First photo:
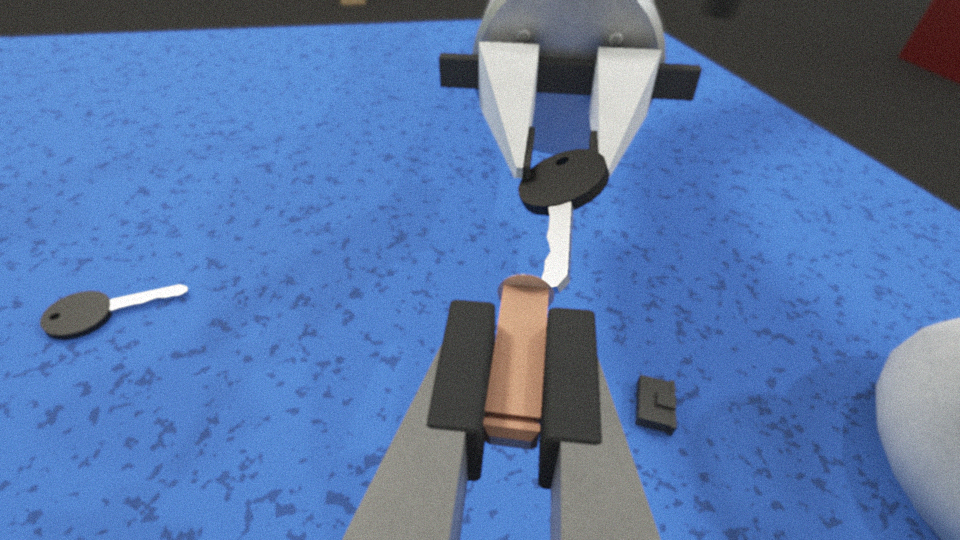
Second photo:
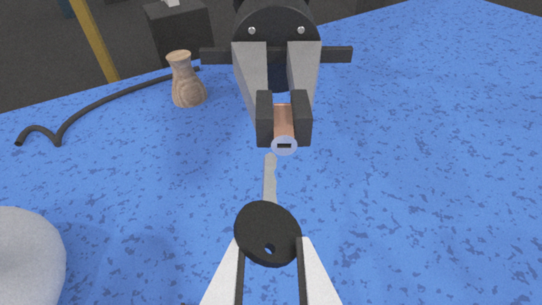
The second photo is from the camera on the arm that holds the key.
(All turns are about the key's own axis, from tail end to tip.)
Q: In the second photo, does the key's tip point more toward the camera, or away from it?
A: Away

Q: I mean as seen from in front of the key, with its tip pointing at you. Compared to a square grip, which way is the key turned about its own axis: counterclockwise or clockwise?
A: Counterclockwise

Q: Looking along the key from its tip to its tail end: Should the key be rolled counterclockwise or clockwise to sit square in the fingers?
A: Clockwise
